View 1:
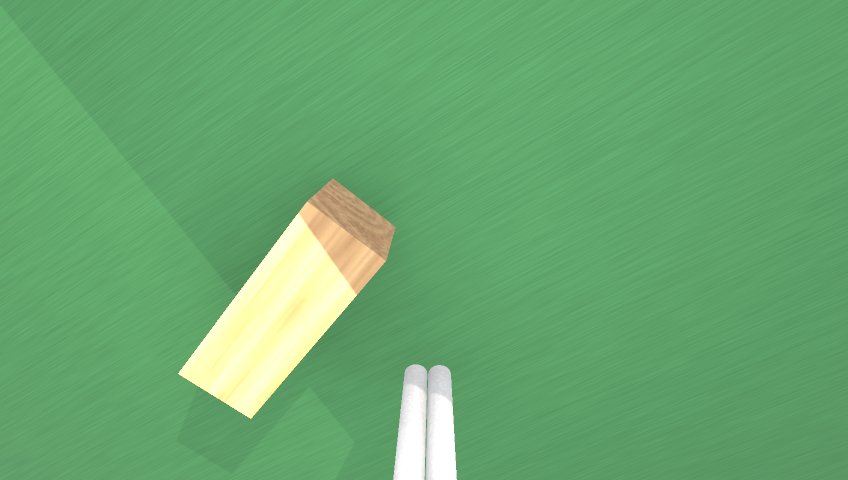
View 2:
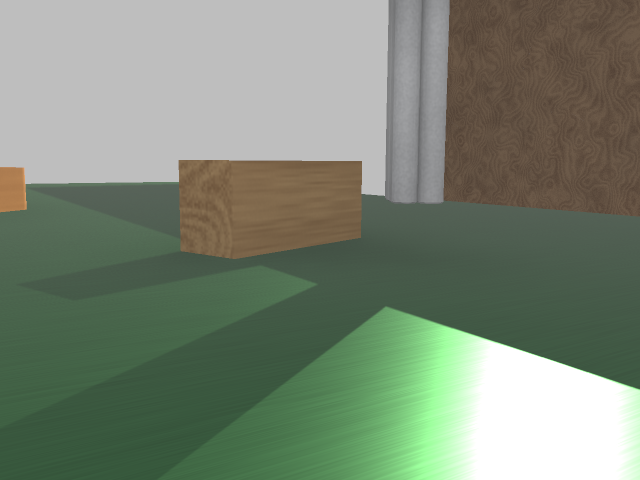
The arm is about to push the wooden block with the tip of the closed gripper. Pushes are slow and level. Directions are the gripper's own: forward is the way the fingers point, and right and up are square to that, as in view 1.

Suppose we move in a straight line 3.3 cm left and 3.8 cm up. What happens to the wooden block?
It slides, and turns counterclockwise by about 40° (seen from above).
